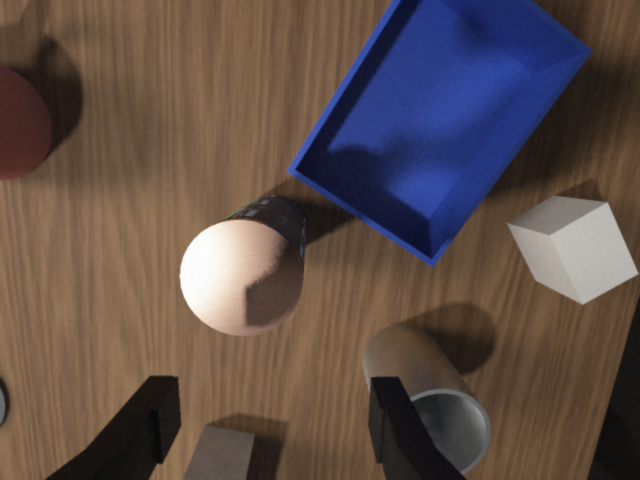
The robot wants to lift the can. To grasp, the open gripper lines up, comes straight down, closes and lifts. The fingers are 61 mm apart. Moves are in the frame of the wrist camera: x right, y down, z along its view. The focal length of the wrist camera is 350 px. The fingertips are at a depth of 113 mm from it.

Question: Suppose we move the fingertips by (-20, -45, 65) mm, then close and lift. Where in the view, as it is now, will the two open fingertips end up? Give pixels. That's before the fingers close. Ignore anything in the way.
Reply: (191, 252) and (312, 254)

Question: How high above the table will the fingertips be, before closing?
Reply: 106 mm

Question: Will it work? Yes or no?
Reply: Yes

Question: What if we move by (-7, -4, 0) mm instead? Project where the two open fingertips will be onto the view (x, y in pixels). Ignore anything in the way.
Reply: (157, 388) and (346, 388)

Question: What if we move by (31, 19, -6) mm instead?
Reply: (274, 472) and (472, 471)
